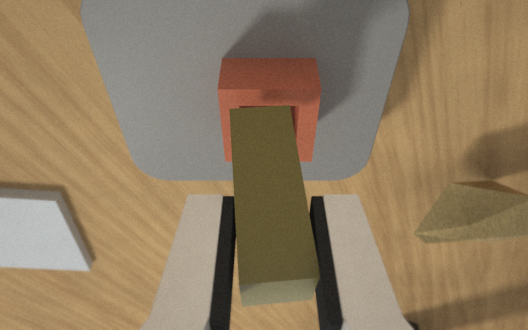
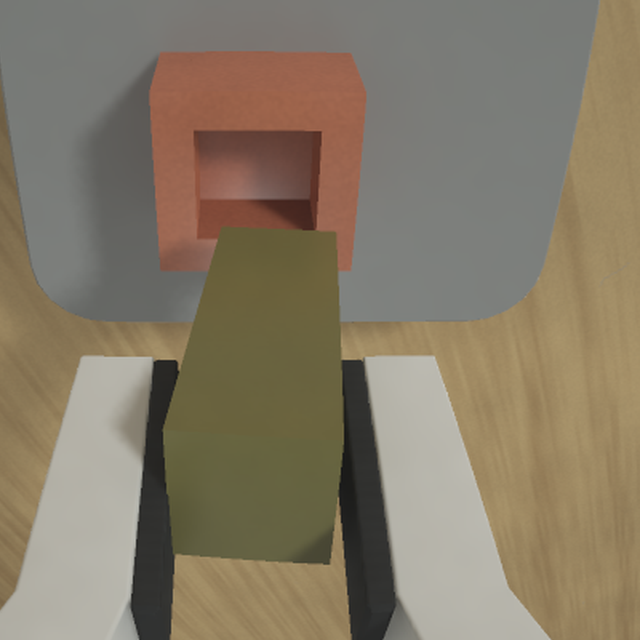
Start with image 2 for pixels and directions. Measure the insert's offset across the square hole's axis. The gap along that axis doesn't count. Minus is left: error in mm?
1.9 mm

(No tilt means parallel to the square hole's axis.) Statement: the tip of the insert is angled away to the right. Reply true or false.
true

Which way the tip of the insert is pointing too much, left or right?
It points too much to the right.

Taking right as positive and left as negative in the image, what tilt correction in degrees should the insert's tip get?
-5°

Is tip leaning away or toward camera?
away

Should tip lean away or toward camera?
toward

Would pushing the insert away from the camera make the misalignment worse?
Yes
